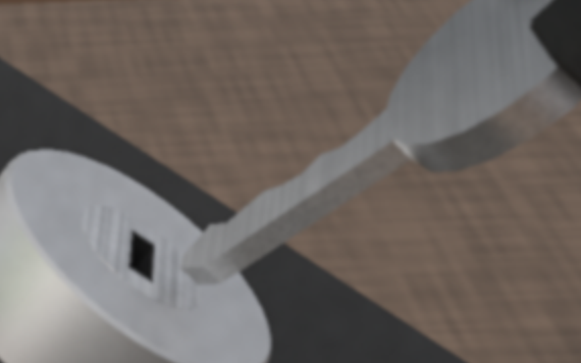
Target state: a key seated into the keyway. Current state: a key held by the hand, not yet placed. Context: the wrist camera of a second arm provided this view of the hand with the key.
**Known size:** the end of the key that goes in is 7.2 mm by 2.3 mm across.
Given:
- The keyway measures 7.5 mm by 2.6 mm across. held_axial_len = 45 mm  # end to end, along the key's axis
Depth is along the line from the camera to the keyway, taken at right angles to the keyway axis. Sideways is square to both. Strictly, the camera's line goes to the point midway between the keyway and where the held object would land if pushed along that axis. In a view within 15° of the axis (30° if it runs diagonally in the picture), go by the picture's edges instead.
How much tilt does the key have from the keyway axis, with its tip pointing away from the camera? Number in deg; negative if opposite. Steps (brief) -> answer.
If it were straight, the key would be seen about 67° from end-on
It's seen about 65° from end-on
Its rear end leans 67 - 65 = 2° toward the camera, so its tip points away from the camera
Answer: 2
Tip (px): [190, 270]
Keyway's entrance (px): [141, 256]
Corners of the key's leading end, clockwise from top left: [182, 255], [199, 271], [197, 285], [180, 268]
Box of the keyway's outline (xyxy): [128, 229, 154, 283]
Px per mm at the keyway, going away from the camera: 4.4
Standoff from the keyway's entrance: 1.4 mm
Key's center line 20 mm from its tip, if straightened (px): [331, 106]
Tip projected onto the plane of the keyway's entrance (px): [180, 281]
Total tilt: 14 degrees
